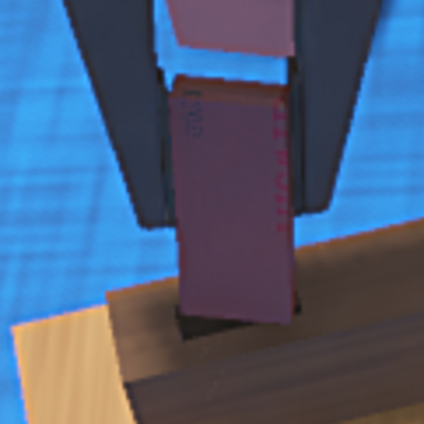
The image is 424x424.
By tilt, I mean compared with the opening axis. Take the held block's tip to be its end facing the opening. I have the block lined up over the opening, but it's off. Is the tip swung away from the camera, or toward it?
Toward the camera.
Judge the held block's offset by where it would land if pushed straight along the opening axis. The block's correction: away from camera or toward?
Away from the camera.
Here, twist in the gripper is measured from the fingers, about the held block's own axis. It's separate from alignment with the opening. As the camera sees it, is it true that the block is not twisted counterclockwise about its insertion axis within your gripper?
Yes
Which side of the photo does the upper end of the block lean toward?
The right.
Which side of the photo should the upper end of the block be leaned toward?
The left.
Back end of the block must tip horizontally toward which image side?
Left
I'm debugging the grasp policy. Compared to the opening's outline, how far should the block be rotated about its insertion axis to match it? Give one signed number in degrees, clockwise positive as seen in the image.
-18°
